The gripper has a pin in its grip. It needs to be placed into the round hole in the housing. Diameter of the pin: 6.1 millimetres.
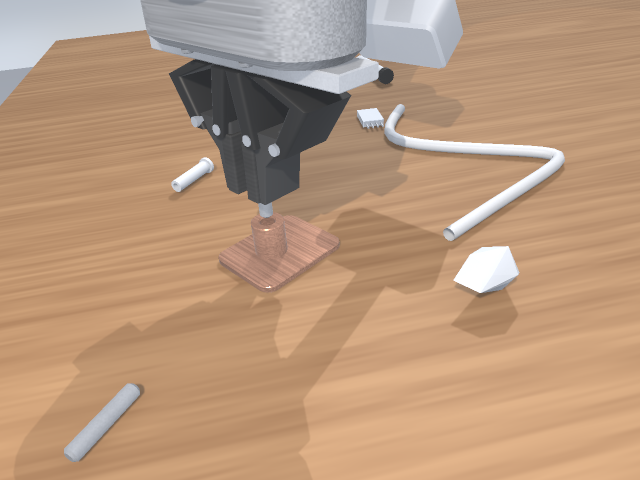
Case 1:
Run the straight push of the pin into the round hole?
Yes. It's lined up and straight, so guide it straight in.
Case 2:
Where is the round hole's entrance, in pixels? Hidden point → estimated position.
(267, 220)
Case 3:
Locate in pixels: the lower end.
(266, 215)
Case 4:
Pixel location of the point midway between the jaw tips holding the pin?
(263, 187)
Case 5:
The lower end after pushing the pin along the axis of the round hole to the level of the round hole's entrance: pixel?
(267, 220)
